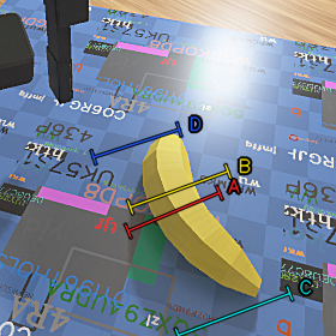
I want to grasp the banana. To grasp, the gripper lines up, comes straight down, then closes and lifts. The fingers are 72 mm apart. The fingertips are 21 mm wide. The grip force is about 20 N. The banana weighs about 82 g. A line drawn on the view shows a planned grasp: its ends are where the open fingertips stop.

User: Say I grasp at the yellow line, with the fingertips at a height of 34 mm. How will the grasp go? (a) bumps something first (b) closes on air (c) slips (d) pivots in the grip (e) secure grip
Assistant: b
